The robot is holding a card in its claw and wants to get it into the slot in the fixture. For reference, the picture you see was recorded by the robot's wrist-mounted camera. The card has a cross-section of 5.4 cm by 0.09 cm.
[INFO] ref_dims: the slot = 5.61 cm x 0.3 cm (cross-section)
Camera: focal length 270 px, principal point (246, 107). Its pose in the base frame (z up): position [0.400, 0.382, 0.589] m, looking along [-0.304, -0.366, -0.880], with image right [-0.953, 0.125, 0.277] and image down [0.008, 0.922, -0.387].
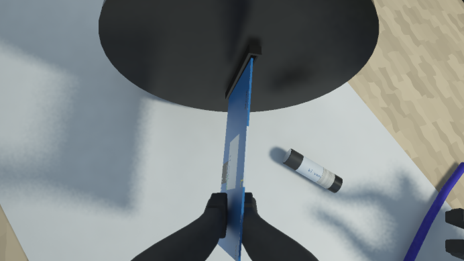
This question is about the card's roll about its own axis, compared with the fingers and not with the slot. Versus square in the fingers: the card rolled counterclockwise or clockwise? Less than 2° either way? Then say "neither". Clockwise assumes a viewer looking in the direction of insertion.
Clockwise
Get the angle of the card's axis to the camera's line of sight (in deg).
65
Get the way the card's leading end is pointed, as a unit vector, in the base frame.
[-0.17, -0.98, 0.08]
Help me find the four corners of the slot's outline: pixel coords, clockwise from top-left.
(251, 55), (256, 56), (232, 99), (228, 99)
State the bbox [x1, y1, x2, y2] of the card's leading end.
[229, 59, 252, 96]
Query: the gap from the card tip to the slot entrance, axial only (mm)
8.2
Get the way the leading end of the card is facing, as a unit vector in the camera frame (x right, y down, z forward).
[0.06, -0.94, 0.34]
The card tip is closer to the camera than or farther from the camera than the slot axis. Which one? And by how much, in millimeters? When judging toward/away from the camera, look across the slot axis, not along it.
14.8 mm closer
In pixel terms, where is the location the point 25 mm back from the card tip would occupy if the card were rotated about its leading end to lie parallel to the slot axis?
(239, 122)
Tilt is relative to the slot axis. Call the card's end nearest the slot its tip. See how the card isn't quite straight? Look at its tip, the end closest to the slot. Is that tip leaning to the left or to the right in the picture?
Right
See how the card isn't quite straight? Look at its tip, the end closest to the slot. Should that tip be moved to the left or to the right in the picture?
Left
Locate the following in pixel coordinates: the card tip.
(239, 80)
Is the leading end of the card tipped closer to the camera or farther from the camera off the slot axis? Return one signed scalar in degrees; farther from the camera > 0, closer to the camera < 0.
-3
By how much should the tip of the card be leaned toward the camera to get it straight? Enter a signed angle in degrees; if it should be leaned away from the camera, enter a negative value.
-3°
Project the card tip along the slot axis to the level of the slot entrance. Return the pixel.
(239, 68)
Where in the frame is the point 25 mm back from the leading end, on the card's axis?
(235, 123)
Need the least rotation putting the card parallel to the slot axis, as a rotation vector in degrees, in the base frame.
[4, -1, 3]
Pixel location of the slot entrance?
(240, 80)
